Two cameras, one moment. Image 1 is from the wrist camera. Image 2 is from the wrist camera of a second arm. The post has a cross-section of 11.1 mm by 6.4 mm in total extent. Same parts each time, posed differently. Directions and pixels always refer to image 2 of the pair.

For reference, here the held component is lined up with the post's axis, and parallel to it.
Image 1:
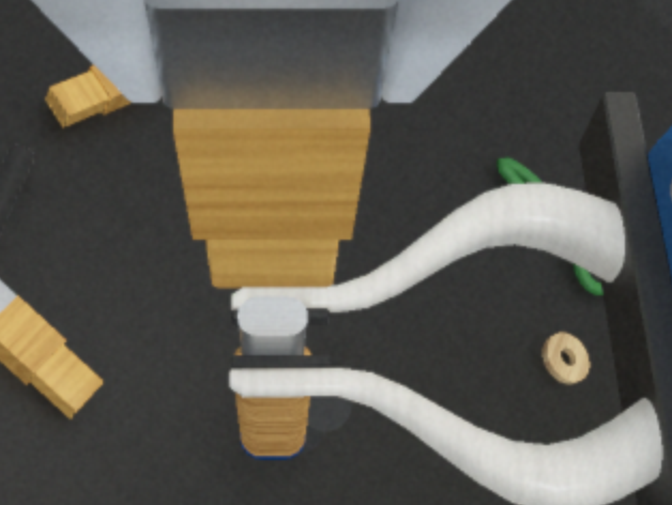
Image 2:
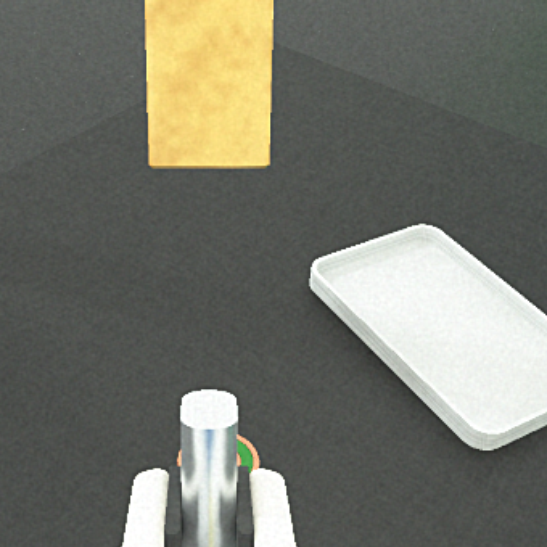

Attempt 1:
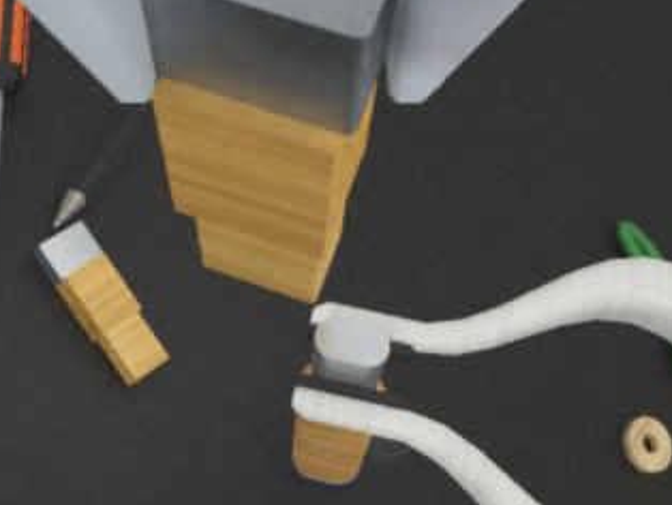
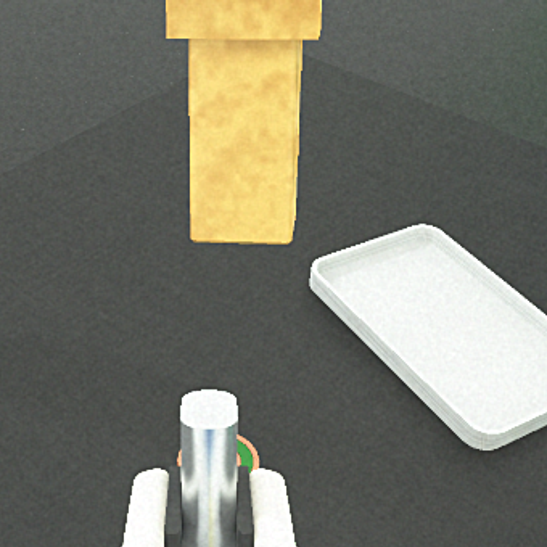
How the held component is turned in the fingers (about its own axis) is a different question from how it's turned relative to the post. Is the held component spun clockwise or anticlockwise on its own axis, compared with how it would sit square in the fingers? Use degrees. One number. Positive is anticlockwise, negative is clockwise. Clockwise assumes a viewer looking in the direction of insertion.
-20

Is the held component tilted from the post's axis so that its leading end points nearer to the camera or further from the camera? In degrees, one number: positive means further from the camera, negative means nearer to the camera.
0

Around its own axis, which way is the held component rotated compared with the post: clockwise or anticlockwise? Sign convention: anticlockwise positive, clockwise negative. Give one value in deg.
-7

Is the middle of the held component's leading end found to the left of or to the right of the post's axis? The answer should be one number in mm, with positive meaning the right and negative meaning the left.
4.1

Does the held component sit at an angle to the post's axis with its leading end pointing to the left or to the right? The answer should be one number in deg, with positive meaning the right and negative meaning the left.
0

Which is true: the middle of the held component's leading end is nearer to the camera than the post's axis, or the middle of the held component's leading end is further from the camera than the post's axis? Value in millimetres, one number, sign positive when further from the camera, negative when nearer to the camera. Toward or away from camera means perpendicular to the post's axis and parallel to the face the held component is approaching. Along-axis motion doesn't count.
13.2

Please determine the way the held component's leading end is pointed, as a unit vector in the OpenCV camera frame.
[0.00, 0.92, 0.40]

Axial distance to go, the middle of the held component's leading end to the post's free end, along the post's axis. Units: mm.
17.9 mm

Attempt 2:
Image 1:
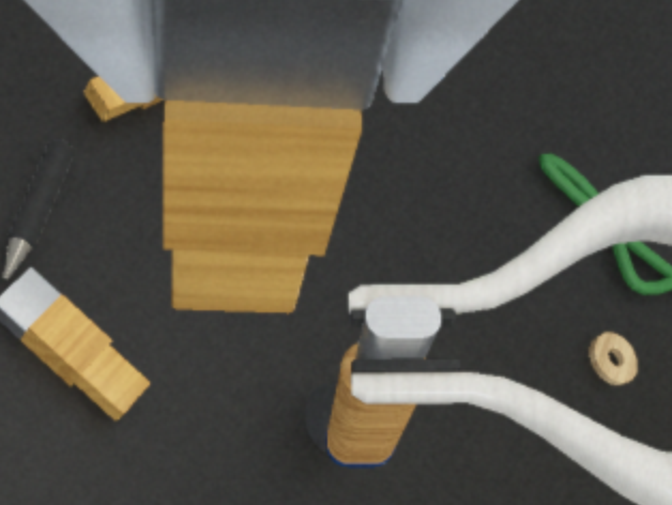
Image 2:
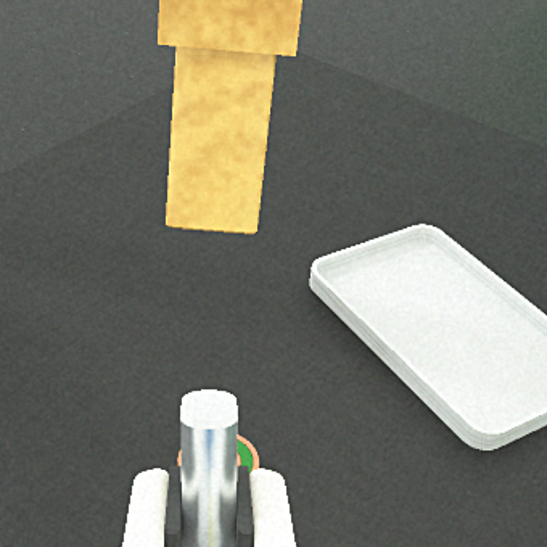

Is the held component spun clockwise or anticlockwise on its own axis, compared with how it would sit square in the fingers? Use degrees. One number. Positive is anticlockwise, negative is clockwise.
0

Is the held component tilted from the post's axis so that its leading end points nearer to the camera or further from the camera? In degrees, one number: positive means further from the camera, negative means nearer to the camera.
5

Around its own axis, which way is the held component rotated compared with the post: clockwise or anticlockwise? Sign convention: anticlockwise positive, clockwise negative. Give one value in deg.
0

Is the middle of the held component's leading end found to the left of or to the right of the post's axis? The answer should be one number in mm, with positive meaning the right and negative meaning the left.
0.3

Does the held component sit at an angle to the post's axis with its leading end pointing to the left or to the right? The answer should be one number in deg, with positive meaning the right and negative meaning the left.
-5

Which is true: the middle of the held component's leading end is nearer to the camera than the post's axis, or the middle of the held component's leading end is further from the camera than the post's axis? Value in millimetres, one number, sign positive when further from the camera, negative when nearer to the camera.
24.5

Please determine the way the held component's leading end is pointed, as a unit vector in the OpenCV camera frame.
[-0.08, 0.87, 0.48]

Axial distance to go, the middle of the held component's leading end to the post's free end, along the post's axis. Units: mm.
17.5 mm

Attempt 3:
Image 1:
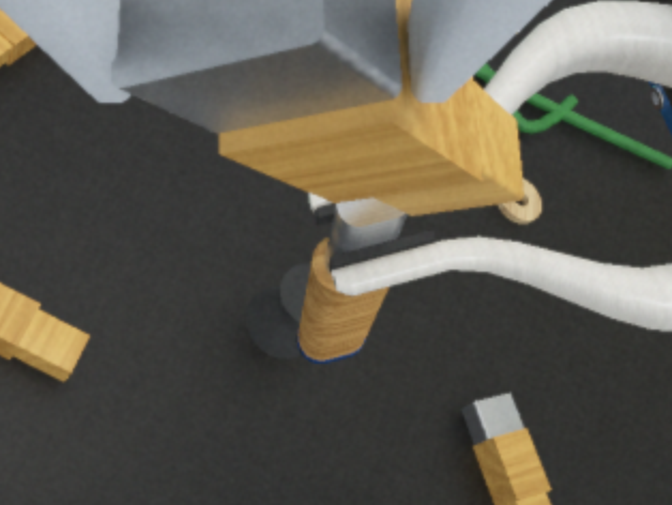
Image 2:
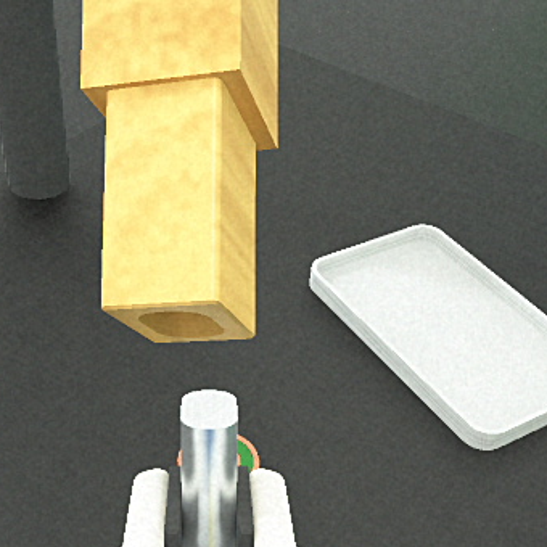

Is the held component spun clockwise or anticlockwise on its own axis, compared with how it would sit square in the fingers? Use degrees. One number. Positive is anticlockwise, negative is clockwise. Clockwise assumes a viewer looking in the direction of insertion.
2

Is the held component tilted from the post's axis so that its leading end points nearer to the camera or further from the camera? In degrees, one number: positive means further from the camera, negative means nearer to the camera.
-31

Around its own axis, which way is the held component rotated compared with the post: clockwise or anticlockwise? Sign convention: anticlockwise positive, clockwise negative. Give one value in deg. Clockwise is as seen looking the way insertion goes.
-15

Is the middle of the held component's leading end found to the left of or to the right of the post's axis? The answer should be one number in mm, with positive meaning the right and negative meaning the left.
-2.8

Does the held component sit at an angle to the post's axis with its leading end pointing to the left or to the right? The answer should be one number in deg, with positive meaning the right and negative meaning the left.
-1

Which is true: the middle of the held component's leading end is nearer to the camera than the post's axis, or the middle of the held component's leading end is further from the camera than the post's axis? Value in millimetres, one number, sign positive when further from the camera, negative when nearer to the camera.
-9.8

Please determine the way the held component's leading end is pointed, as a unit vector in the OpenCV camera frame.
[-0.01, 0.99, -0.13]

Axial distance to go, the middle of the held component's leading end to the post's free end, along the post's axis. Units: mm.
13.3 mm

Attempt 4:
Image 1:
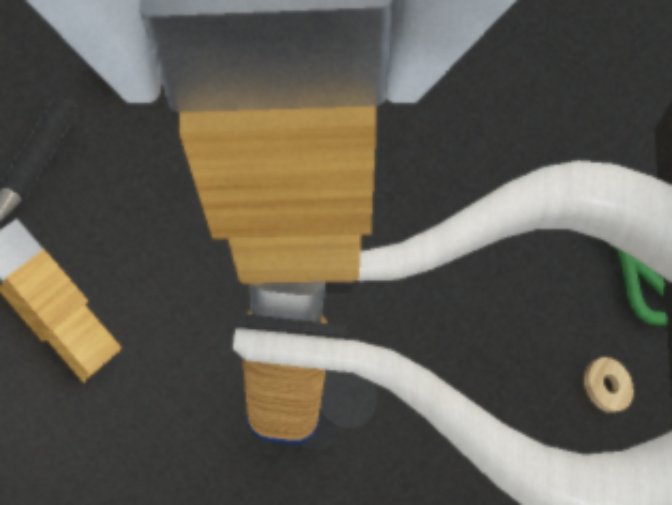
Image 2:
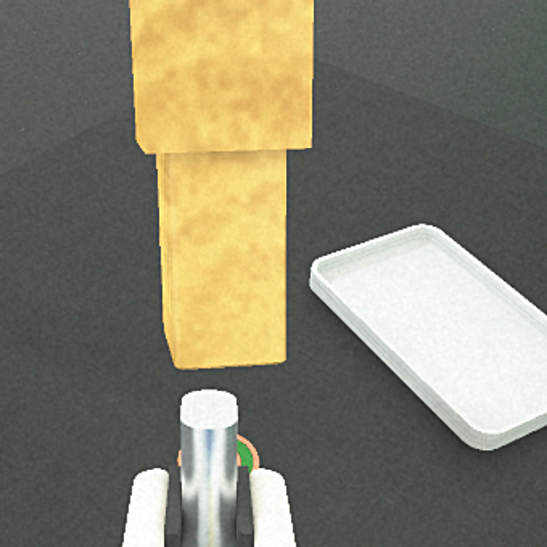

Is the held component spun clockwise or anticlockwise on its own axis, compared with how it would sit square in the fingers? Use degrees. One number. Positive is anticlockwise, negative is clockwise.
0

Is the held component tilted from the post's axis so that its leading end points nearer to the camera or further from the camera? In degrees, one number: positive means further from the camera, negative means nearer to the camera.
-4

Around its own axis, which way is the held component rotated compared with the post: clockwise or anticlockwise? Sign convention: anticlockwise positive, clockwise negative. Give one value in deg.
7

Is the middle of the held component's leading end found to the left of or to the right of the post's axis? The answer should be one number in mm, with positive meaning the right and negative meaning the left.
1.3

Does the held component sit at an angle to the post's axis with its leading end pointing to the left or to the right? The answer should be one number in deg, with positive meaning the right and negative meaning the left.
1

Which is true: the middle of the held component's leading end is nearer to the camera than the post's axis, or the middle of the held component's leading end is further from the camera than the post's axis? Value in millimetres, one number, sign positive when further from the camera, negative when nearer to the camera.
-1.3

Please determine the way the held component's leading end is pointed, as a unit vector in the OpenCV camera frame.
[0.02, 0.94, 0.34]

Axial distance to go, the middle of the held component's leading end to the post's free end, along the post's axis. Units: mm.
8.1 mm

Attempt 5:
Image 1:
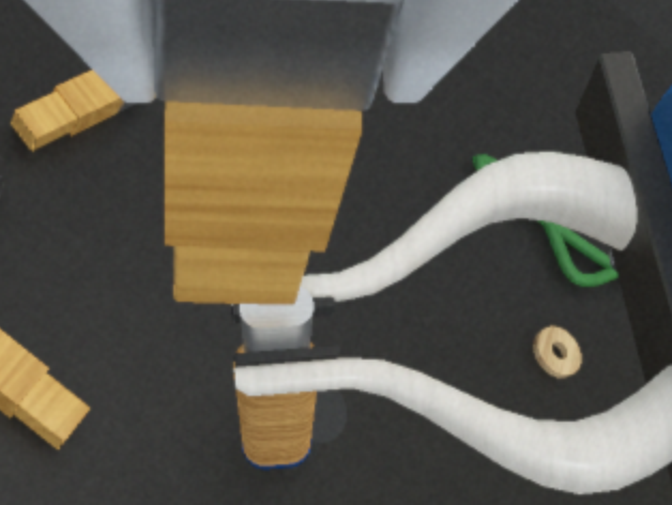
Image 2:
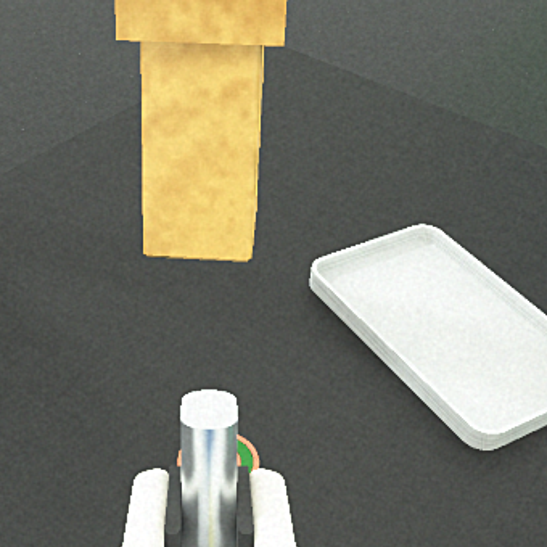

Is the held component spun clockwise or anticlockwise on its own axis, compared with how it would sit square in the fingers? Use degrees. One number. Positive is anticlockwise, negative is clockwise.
0

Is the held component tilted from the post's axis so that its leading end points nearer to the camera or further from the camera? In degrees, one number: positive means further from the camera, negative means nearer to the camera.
5

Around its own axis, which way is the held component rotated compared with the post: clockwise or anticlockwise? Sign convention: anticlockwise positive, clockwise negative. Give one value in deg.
-4

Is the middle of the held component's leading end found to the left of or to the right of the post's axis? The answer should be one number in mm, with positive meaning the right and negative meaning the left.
-0.7

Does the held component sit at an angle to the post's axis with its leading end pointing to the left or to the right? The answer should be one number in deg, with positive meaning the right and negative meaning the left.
-1

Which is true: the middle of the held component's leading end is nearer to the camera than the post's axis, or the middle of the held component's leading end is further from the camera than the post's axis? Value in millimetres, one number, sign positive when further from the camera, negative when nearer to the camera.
5.5

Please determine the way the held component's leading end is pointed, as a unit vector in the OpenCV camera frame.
[-0.02, 0.88, 0.48]

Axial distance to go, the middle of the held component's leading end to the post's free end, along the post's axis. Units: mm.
18.7 mm
